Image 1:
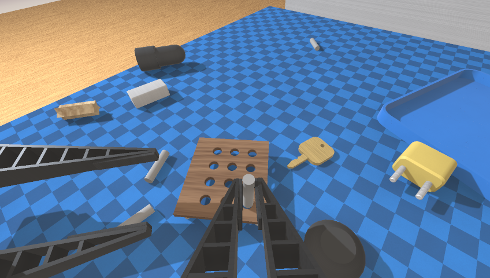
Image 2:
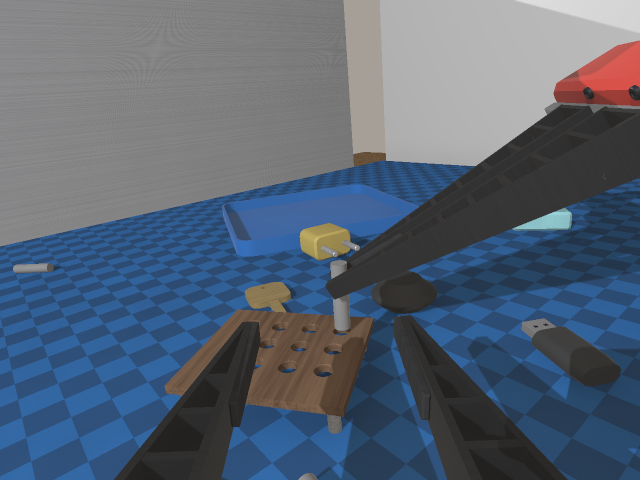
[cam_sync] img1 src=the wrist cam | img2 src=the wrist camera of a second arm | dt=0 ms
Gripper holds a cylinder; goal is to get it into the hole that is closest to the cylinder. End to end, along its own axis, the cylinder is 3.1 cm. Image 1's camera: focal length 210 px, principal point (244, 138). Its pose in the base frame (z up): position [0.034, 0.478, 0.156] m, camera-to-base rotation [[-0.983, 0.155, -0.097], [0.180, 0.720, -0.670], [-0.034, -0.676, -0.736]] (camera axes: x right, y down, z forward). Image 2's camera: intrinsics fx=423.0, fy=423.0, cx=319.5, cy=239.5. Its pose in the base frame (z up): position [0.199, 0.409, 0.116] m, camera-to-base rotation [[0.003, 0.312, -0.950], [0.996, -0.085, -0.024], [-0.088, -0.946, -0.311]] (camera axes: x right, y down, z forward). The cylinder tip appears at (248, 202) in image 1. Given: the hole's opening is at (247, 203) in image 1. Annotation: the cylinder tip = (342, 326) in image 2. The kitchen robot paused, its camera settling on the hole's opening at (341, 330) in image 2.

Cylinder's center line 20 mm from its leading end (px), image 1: (248, 188)
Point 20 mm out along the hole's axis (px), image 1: (246, 189)
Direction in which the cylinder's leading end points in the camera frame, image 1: [0.00, 0.67, 0.74]
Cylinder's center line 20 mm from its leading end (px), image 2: (340, 286)
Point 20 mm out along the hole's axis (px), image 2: (338, 291)
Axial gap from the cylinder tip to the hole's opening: 1.6 mm
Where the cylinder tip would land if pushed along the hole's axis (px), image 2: (343, 329)
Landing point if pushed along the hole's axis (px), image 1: (248, 203)

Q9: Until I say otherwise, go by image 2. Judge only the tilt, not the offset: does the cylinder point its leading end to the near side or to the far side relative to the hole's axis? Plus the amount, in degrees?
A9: 2 deg to the near side

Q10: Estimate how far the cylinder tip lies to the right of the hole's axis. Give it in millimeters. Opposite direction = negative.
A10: +0.6

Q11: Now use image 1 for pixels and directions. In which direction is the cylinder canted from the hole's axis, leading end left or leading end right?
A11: Left

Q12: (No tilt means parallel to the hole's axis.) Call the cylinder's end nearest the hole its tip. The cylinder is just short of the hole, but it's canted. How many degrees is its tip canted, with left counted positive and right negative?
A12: +2°
